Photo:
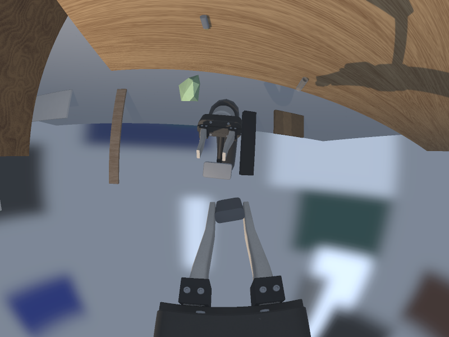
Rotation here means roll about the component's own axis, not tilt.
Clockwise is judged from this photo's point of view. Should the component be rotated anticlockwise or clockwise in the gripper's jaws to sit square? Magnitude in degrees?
Clockwise, 10.0°

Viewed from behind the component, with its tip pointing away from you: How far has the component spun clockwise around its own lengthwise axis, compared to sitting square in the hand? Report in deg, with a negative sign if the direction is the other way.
-10.0

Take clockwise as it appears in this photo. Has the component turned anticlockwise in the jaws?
Yes
